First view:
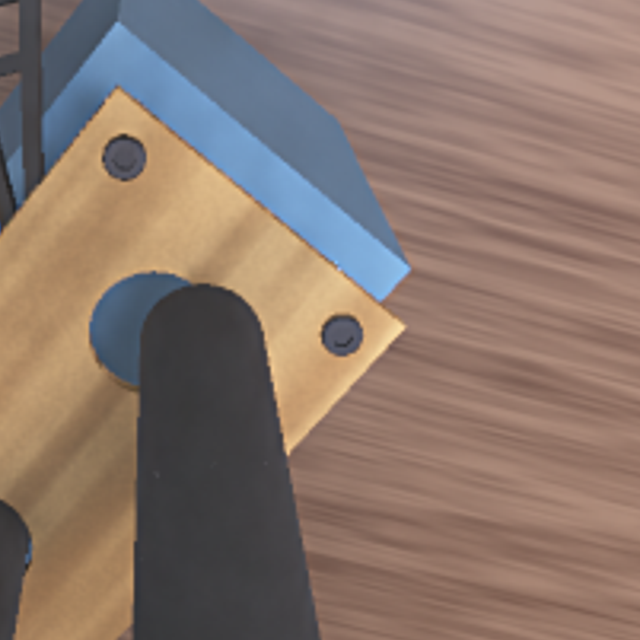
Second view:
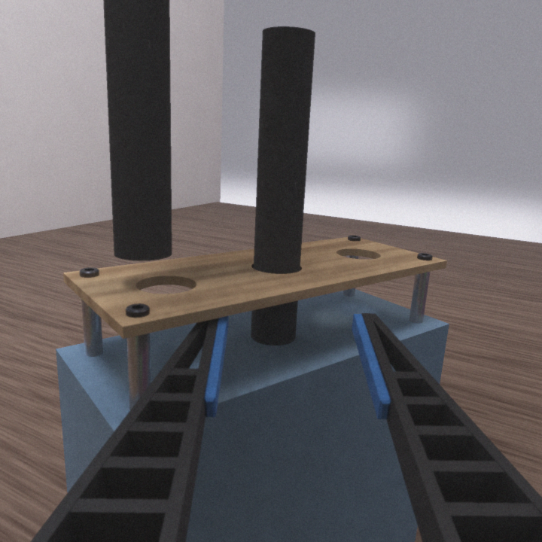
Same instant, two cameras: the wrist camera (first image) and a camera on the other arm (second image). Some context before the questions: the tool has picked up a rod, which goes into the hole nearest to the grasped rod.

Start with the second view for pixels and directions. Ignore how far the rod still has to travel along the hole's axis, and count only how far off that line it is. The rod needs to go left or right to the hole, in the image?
Right
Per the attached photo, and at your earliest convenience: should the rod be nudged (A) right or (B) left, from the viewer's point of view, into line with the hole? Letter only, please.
A
